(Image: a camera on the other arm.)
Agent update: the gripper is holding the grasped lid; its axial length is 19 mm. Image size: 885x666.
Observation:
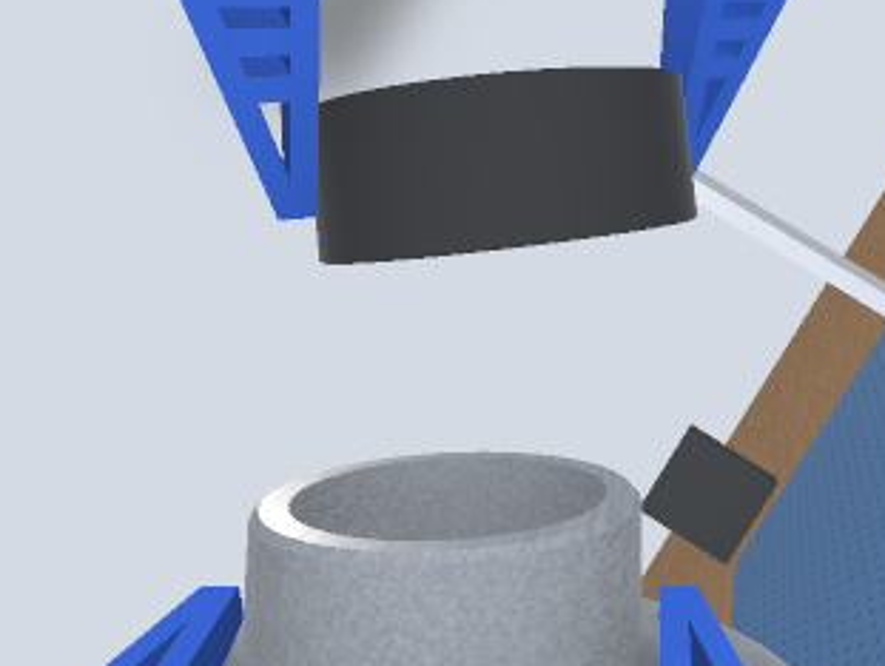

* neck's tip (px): [453, 492]
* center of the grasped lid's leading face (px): [514, 238]
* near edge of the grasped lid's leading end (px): [521, 247]
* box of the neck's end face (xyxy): [258, 451, 632, 551]
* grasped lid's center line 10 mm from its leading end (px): [506, 162]
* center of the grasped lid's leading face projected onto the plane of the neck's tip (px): [509, 467]

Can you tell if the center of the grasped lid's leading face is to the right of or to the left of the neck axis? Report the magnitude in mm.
right, 6.6 mm

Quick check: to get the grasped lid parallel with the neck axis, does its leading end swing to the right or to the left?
left

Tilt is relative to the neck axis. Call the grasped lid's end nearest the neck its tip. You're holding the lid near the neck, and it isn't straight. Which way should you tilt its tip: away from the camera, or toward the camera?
toward

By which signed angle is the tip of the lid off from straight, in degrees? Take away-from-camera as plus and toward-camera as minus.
+2.3°

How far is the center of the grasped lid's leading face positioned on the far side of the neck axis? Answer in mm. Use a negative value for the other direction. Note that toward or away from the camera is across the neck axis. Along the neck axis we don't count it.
10.6
